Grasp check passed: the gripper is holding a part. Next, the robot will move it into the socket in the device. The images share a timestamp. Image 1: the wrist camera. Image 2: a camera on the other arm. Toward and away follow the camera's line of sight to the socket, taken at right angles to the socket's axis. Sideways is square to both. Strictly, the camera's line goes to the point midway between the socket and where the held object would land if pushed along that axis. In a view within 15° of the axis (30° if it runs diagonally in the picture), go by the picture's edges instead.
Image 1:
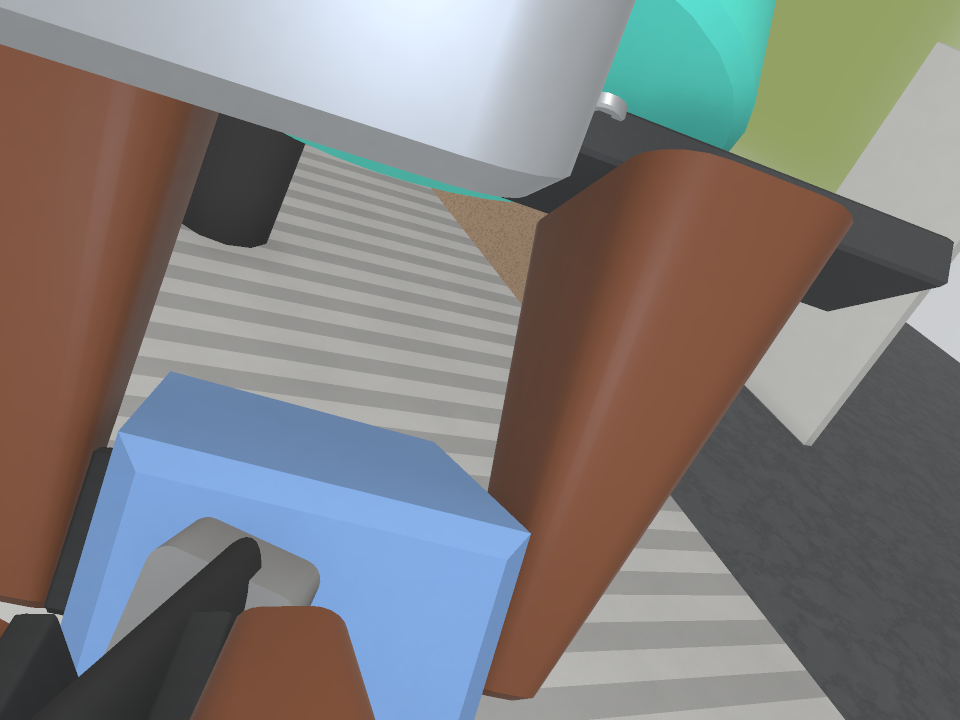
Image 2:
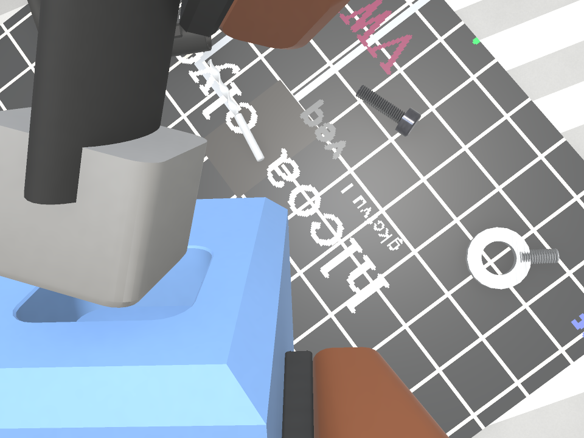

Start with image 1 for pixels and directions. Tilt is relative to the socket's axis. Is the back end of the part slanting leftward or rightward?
It slants leftward.
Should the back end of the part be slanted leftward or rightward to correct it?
It should be slanted rightward.
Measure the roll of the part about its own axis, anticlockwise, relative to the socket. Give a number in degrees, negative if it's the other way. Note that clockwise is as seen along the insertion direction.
-7
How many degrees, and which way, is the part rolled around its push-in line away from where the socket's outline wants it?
7° clockwise.
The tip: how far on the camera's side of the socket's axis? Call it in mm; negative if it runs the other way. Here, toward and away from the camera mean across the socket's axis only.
4.0
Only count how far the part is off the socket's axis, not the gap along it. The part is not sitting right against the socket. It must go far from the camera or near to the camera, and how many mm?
Far from the camera, by 4.0 mm.
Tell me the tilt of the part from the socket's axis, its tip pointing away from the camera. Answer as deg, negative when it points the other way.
1
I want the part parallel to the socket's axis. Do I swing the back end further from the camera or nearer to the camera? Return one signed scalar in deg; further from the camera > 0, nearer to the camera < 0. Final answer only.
1
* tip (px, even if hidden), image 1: [236, 600]
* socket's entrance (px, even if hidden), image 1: [216, 634]
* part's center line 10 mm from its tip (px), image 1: [189, 651]
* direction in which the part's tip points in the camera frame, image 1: [0.02, -0.05, 1.00]
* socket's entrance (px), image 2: [123, 278]
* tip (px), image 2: [88, 258]
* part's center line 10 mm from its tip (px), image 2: [108, 107]
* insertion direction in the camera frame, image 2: [0.04, 0.94, 0.33]
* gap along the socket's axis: 3.5 mm
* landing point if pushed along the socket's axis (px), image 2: [97, 306]
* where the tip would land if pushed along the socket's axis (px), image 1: [237, 585]
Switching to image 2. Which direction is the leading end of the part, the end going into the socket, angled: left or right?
left
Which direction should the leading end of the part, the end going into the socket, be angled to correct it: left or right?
right
